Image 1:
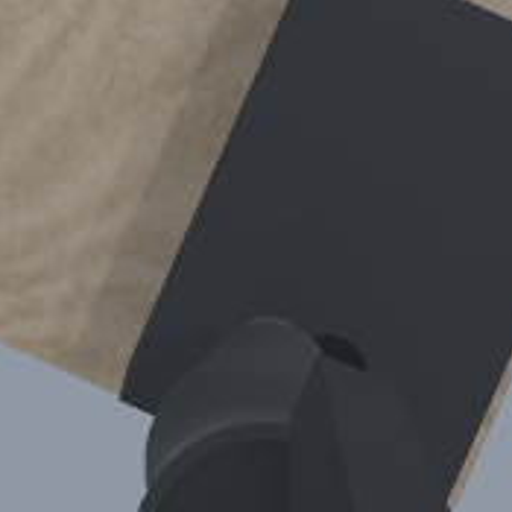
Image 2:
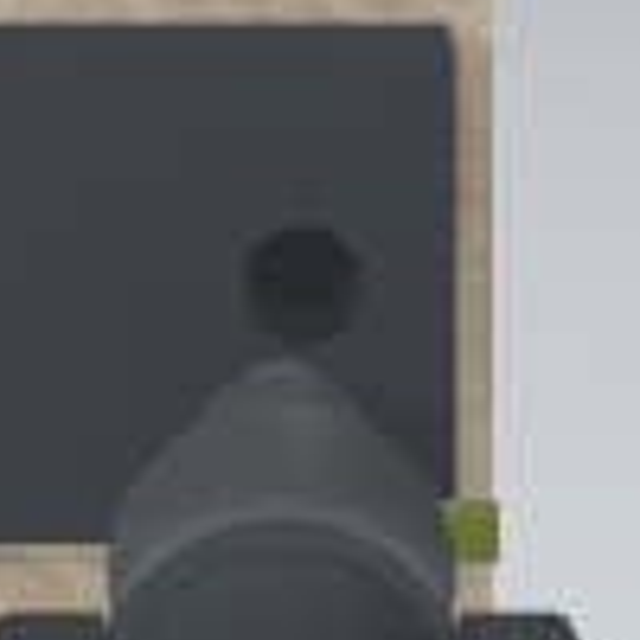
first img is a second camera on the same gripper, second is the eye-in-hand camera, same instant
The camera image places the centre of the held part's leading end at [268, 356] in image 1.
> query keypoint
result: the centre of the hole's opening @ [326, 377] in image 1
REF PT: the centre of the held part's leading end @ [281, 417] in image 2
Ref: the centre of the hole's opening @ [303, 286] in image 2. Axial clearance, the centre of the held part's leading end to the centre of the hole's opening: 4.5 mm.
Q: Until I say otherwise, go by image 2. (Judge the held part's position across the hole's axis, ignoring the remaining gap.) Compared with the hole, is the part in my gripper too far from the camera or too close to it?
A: It's too far from the camera.

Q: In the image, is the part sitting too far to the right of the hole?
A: No

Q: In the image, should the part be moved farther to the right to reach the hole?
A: Yes

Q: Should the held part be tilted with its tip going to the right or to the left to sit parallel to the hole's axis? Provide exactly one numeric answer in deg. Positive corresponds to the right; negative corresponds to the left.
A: 0

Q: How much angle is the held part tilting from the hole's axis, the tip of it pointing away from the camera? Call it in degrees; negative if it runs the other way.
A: +1
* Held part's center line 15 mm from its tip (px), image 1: [267, 438]
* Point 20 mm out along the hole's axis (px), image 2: [307, 434]
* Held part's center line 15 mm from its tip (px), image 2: [281, 539]
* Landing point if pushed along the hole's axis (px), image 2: [281, 384]
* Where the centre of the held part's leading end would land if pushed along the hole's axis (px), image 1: [269, 334]

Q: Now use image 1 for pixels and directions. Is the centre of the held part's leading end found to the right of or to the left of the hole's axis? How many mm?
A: Left, 5 mm

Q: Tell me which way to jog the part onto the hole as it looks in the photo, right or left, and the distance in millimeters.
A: Right, 5 millimeters
